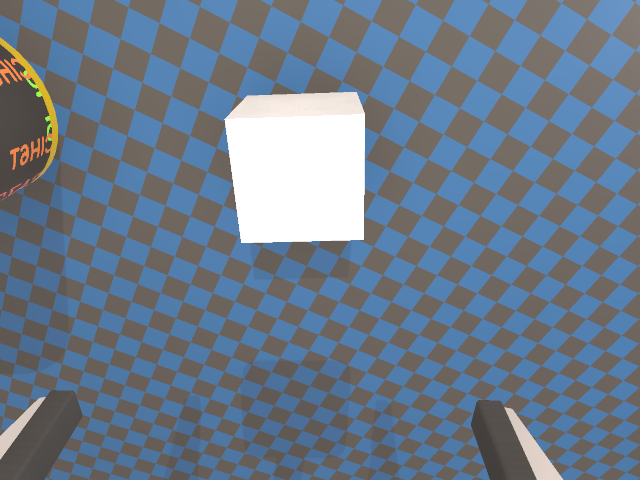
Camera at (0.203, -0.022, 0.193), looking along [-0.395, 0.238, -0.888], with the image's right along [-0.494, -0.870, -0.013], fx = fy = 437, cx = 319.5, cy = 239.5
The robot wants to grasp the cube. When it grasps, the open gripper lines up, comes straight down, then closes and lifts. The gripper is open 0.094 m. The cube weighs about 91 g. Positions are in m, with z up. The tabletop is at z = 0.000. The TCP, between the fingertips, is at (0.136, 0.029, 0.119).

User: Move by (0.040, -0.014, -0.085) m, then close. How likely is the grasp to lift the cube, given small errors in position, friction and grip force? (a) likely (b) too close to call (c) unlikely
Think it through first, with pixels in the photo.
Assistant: Open fingertips: (146, 140) and (401, 146)
Their height above the table: 0.034 m
Way in: clear.
The fingers overlap it by 0.012 m from their tips.
Width at the pads: 0.047 m
Once gripped, the pads press on it about 5° from head-on.
Weight: about 91 g
Center of mass: (301, 163), 0.011 m horizontally from the middle of where it's gripped
The pads can hold that.
Answer: a

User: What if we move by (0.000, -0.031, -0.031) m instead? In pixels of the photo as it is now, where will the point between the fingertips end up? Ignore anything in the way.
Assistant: (379, 284)

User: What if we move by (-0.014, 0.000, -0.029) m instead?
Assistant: (310, 360)
